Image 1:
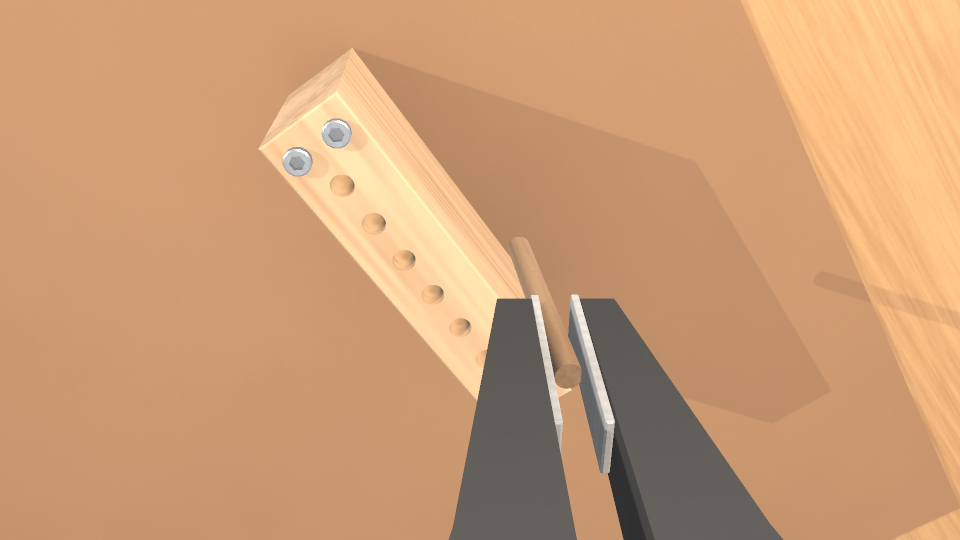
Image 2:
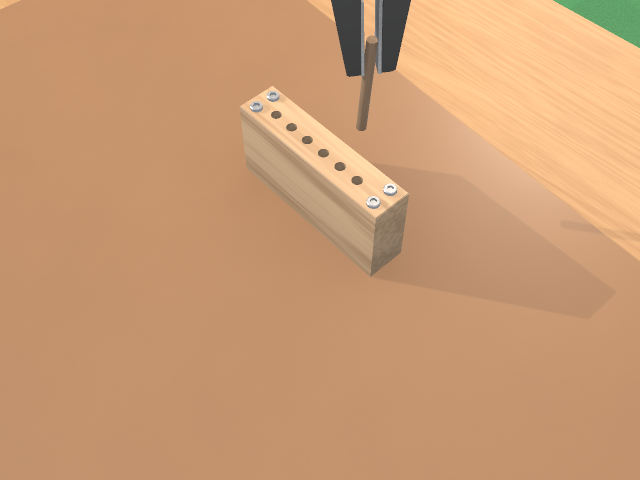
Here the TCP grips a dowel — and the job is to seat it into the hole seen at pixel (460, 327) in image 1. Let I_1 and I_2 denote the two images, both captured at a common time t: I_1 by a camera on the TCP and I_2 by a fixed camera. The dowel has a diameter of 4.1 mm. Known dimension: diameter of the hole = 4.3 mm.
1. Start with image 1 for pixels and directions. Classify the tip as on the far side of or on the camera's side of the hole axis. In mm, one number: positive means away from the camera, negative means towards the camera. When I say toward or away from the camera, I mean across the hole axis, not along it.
-16

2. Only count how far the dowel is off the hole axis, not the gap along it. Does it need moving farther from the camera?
Yes.

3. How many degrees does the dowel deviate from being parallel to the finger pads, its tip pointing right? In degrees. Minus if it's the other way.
-5

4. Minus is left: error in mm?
14 mm

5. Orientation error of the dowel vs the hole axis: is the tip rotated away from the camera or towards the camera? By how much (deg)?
1° towards

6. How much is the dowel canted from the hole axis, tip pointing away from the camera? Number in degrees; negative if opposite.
-1
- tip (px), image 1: (518, 246)
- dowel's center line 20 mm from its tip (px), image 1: (538, 298)
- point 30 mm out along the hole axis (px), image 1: (469, 421)
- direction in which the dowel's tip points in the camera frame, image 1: [-0.12, -0.44, 0.89]
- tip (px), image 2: (361, 127)
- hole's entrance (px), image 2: (340, 166)
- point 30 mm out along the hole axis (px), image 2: (341, 108)
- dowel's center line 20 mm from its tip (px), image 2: (366, 89)
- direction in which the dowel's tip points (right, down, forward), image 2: [-0.05, 0.58, 0.81]
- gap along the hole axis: 1 mm
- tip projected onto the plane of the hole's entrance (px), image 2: (361, 129)
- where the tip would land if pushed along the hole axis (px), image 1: (518, 244)

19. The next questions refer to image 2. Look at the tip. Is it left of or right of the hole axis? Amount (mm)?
7 mm right

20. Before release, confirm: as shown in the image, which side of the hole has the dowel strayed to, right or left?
Right
